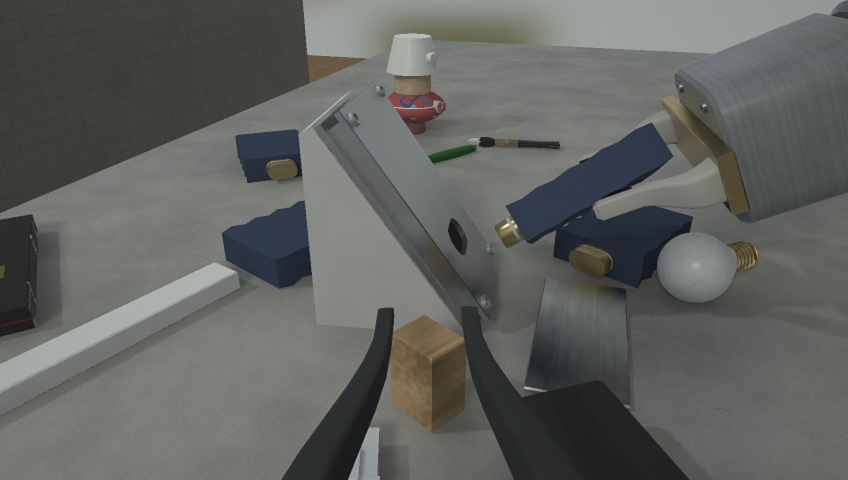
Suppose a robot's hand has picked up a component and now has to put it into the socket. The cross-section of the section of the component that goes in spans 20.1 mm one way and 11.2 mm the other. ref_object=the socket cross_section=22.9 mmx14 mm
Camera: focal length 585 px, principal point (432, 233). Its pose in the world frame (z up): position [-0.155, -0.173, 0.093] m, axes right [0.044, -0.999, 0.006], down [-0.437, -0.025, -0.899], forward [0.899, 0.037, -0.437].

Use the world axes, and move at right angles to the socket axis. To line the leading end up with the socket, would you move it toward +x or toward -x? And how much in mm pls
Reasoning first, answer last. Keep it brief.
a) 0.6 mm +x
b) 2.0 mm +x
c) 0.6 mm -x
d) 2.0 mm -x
Move toward the bottom of the picture ≈ -9.5 mm, along [-0.40, -0.50, -0.77]
Move further from the camera ≈ -6.4 mm, along [0.91, -0.28, -0.30]
x: -9.5 × -0.4 + -6.4 × 0.91 = -2.0 mm
Final answer: d
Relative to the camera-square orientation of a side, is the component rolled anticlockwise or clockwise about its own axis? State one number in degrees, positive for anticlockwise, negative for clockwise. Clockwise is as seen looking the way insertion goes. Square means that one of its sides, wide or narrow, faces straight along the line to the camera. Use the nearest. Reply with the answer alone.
-4
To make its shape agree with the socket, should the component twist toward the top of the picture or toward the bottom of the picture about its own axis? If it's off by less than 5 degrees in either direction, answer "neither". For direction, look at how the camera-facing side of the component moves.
down
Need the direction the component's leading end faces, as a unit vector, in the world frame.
[-0.11, 0.84, -0.53]
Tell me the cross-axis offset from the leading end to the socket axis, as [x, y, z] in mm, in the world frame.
[-2.0, 6.5, 9.2]
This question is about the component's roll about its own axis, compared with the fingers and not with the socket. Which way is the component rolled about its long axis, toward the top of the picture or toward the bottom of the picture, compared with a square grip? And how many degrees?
26 degrees up
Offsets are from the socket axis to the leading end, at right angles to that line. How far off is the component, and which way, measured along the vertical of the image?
9.5 mm toward the bottom
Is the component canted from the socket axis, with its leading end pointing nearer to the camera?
yes
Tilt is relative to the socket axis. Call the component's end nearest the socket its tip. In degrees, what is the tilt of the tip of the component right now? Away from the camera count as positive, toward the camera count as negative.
-10°
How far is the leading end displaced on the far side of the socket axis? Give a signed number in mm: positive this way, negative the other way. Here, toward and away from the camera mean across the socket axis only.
6.4
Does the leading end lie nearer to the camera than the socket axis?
no
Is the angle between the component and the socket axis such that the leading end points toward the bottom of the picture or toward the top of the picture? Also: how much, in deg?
2 degrees down
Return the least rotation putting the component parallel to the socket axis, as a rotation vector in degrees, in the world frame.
[-2, -6, -8]
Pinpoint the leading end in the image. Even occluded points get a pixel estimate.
(501, 237)
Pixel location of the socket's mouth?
(458, 236)
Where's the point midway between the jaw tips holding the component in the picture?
(587, 187)
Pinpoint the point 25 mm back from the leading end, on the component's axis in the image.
(551, 208)
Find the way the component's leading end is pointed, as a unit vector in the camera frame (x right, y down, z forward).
[-0.85, 0.50, 0.17]
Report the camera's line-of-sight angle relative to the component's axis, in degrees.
86
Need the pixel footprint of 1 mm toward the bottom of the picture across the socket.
2.3
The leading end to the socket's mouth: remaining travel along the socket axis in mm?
15.3 mm
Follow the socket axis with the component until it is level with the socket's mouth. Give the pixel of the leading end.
(472, 253)
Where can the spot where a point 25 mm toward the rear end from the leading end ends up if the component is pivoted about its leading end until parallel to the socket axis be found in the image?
(552, 210)
